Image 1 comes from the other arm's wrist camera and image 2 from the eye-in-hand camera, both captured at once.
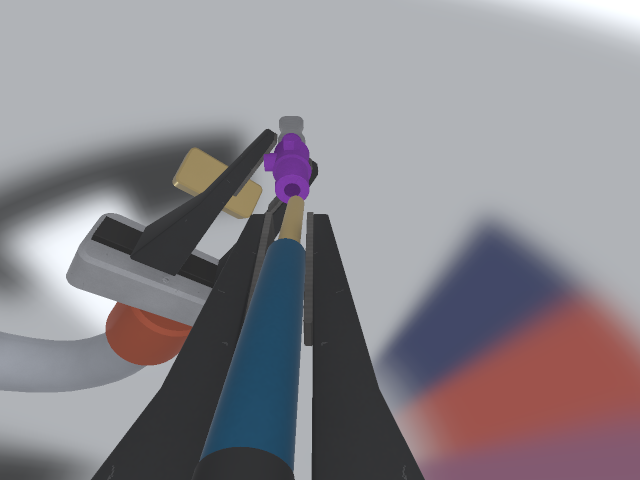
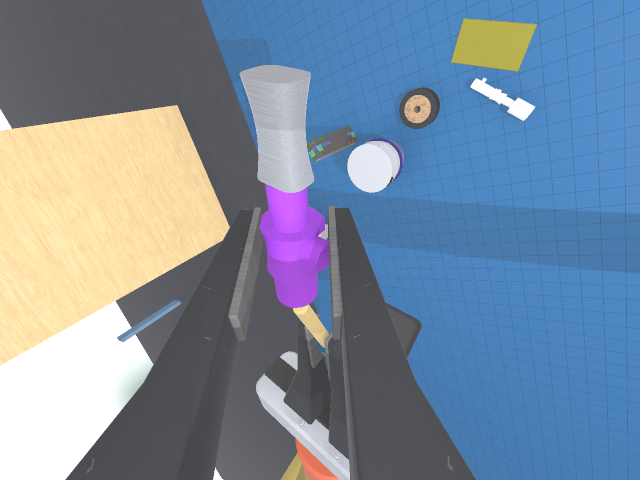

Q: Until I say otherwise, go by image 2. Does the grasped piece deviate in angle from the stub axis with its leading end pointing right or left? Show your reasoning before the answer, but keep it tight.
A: Leading end at (297, 291)
50 mm back along its center line: (286, 184)
If it were straight, that would be at (242, 212)
The difference has a component of 38.3 px right
At about 3.29 px/mm, that's 38.3 / 3.29 = 11.6 mm
Its tail end leans asin(11.6 / 50) = 13° that way, so its leading end points left
Final answer: left
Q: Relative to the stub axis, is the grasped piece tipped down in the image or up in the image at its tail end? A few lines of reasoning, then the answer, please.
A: Leading end at (297, 291)
50 mm back along its center line: (286, 184)
If it were straight, that would be at (242, 212)
The difference has a component of 25.7 px up in the image
At about 2.54 px/mm, that's 25.7 / 2.54 = 10.1 mm
Its tail end leans asin(10.1 / 50) = 12° that way, so its leading end points down in the image
Final answer: up
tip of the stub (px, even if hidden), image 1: (296, 202)
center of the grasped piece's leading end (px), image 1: (292, 190)
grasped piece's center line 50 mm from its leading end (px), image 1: (291, 144)
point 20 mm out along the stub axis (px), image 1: (298, 190)
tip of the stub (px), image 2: (299, 305)
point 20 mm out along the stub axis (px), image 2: (284, 284)
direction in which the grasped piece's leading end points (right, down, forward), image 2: [0.03, 0.74, 0.67]
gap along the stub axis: 13.7 mm
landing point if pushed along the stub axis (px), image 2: (306, 304)
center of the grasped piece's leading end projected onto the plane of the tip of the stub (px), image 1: (290, 198)
